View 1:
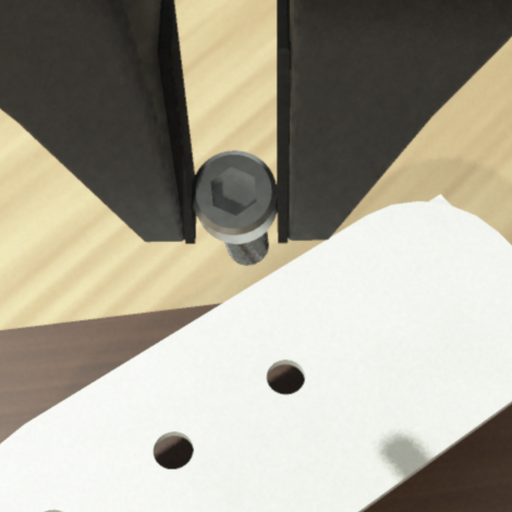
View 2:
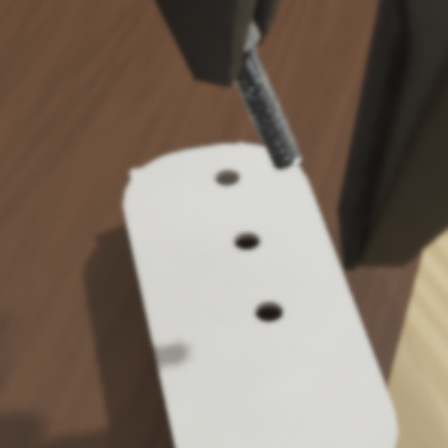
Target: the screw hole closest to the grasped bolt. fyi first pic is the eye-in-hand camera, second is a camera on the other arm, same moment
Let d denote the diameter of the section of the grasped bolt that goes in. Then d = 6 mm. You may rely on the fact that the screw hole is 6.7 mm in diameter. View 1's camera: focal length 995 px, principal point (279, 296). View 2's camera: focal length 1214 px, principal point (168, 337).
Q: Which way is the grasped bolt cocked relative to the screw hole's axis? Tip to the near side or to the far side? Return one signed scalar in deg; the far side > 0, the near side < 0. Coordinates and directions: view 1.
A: 23

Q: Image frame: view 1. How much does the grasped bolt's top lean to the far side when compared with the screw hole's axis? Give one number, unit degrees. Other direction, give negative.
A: -23

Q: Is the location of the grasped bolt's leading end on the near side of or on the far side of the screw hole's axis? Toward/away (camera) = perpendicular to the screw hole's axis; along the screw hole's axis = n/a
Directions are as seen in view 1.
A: far side

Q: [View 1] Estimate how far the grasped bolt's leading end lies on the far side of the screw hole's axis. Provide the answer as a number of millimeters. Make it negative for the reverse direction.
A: 1.8

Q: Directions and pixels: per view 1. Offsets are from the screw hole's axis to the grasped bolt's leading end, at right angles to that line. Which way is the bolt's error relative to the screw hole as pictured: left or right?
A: Left
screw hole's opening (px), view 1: (285, 377)
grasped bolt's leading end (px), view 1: (248, 245)
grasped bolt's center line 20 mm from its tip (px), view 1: (240, 215)
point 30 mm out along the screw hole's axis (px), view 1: (286, 286)
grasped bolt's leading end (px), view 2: (287, 162)
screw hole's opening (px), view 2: (268, 311)
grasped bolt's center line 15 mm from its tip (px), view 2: (258, 97)
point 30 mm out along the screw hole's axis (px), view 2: (268, 208)
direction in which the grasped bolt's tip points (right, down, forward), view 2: [0.41, 0.74, 0.54]
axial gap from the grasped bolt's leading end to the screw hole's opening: 38.2 mm
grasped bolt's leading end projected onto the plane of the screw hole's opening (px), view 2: (285, 297)
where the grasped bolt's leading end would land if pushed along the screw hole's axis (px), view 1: (254, 368)

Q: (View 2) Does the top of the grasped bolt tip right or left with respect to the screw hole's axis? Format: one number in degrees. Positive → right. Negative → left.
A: -21

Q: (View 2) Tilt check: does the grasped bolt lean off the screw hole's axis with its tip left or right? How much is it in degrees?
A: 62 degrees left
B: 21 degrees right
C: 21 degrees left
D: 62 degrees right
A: B
